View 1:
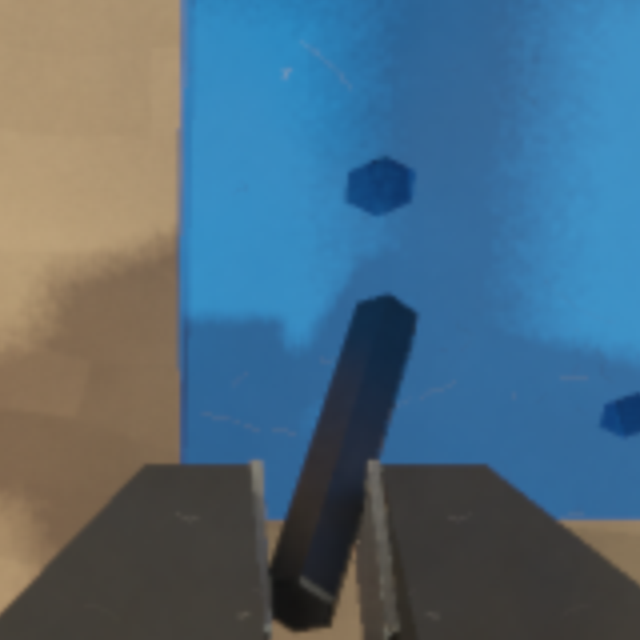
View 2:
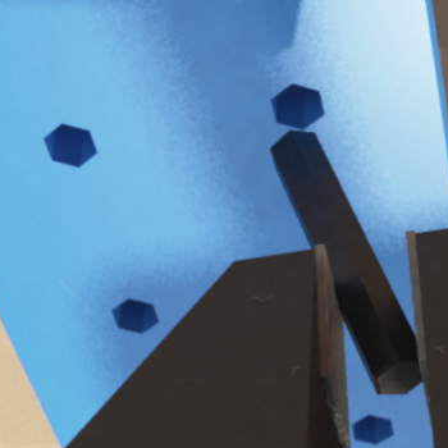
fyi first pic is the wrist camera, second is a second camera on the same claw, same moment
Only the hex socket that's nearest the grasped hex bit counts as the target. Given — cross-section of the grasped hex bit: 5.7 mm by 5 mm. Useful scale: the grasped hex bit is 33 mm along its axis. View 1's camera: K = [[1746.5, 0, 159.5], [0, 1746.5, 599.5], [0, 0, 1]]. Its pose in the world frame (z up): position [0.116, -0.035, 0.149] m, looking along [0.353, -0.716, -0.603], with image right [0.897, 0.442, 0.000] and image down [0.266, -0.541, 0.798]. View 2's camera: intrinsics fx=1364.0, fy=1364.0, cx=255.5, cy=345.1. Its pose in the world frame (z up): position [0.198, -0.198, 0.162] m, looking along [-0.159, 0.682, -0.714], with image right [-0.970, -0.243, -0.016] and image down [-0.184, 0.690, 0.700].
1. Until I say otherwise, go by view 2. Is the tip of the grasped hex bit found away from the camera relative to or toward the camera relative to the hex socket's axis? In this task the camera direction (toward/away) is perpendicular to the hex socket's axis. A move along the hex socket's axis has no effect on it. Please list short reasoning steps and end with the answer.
View 2: tip at [293, 148], hex socket at [297, 107]
View 1: tip at [386, 319], hex socket at [380, 187]
Let g be the gap along the axis, d the offset away from view 2's camera, and s the offset to the right in view 2
s ≈ -0.5 mm
In view 2 it looks 4.2 mm out along the axis: 0.57 g + 0.82 d = 4.2
In view 1 it looks 10.4 mm out along the axis: 0.64 g - 0.71 d - 0.28 s = 10.4
Solving: g = 12.3 mm, d = -3.4 mm
So: Toward

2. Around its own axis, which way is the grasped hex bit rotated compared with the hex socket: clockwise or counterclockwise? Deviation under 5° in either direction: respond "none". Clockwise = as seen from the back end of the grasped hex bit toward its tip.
none

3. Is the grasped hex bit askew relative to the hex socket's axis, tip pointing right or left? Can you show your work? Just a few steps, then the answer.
Tip at [293, 148]
30 mm back along its center line: [390, 352]
If it were straight, that would be at [295, 350]
The difference has a component of 95.9 px right
At about 11.19 px/mm, that's 95.9 / 11.19 = 8.6 mm
Its back end leans asin(8.6 / 30) = 17° that way, so its tip points left
So: Left

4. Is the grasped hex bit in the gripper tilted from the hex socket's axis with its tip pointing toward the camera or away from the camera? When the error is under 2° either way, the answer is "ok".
Toward
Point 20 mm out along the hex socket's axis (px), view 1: [400, 359]
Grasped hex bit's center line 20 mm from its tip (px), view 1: [335, 482]
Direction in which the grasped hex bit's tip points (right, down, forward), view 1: [0.27, -0.70, 0.66]
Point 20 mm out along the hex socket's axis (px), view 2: [299, 219]
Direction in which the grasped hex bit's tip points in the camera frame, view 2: [-0.27, -0.71, 0.65]
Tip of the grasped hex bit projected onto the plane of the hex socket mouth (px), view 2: [293, 82]
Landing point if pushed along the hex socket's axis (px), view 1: [375, 218]
